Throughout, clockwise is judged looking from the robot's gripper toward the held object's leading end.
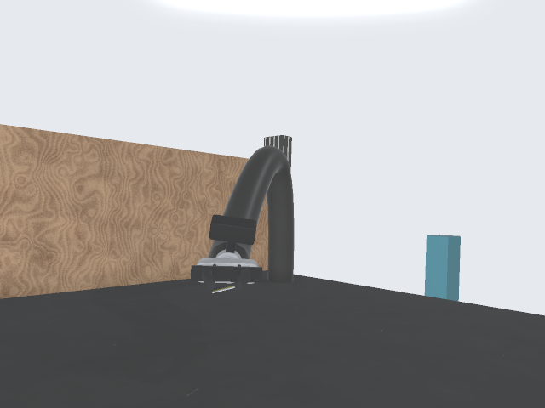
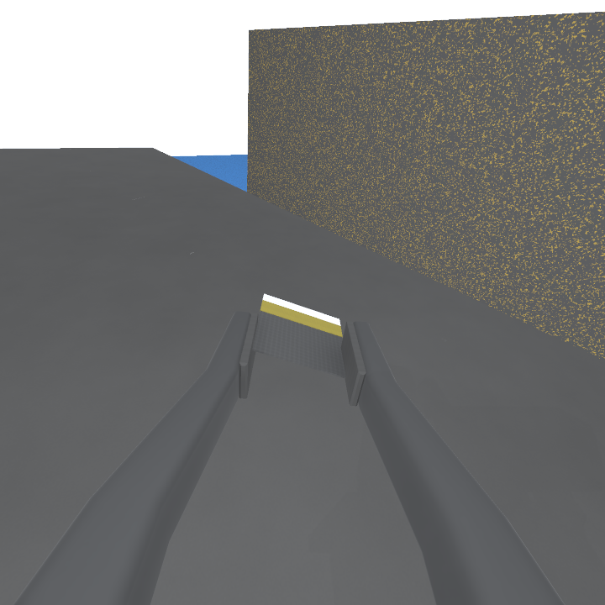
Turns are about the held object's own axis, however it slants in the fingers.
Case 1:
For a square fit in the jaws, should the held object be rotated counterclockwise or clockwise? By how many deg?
Counterclockwise, 15°
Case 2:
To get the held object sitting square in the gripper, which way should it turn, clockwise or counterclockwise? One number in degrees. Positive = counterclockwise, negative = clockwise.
15
